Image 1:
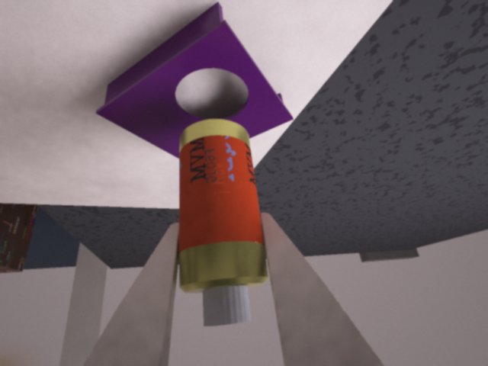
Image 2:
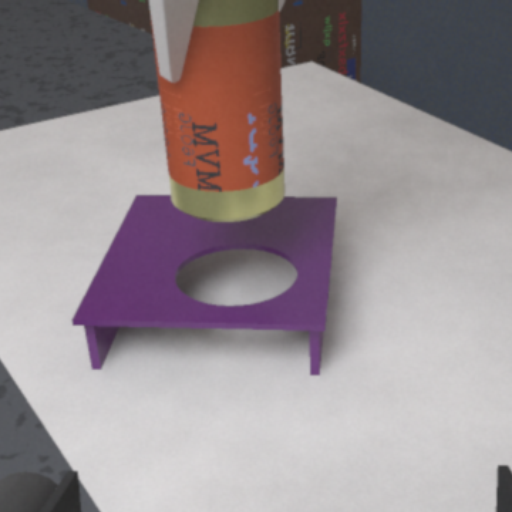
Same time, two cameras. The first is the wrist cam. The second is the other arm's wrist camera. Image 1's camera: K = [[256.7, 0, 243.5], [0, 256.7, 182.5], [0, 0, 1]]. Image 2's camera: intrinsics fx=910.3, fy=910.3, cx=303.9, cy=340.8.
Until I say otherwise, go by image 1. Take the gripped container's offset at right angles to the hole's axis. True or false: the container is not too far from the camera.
False
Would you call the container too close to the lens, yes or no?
No
